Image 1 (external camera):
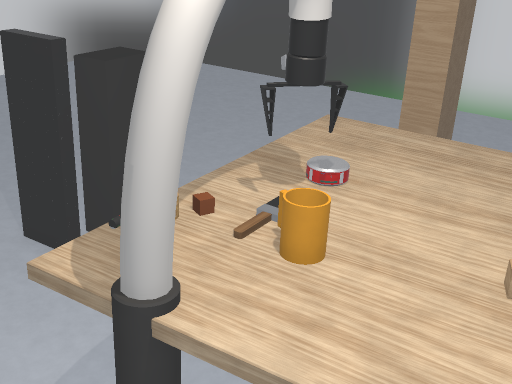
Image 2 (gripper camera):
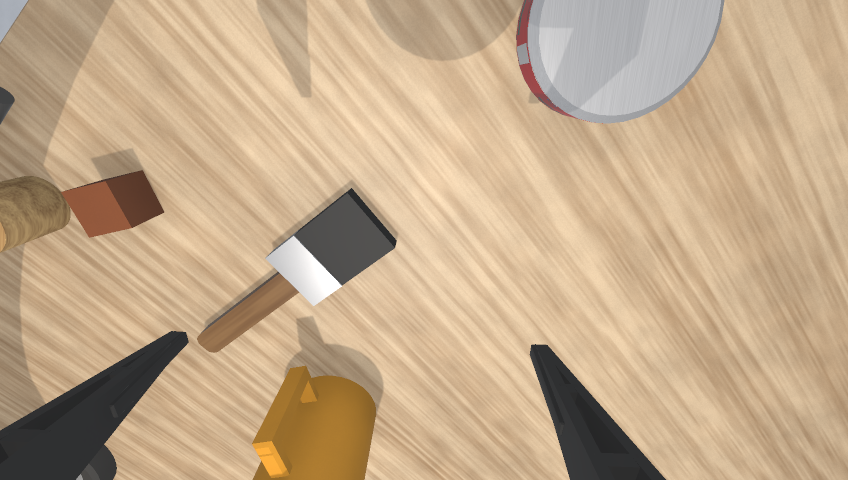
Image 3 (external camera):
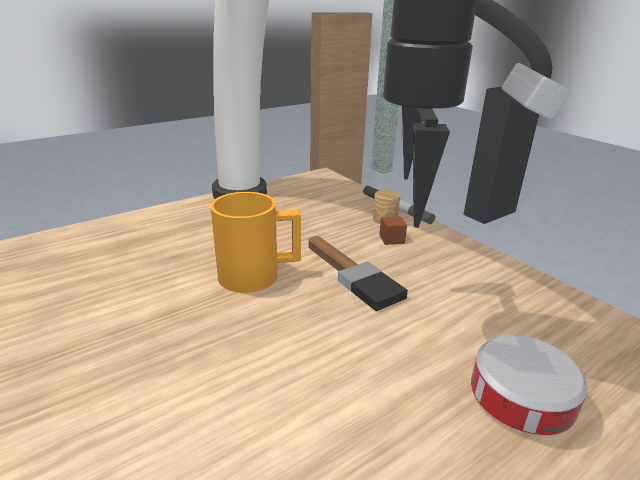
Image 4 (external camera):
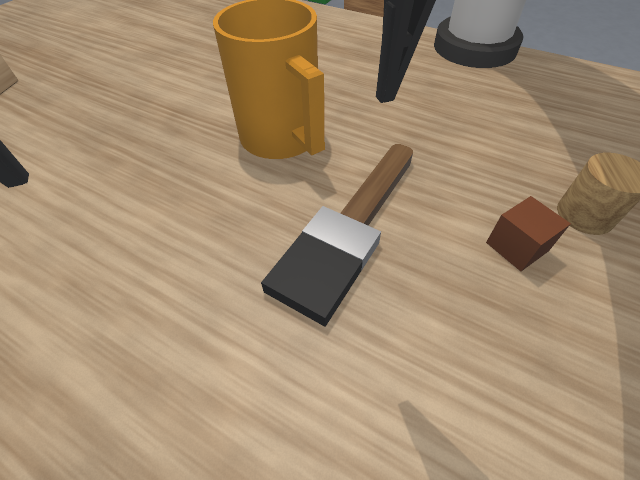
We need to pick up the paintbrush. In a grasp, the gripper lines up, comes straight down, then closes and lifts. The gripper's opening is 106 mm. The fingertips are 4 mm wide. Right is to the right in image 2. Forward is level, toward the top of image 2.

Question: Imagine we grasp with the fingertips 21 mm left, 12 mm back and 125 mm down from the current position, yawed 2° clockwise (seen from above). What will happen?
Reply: It slips out as the fingers close.
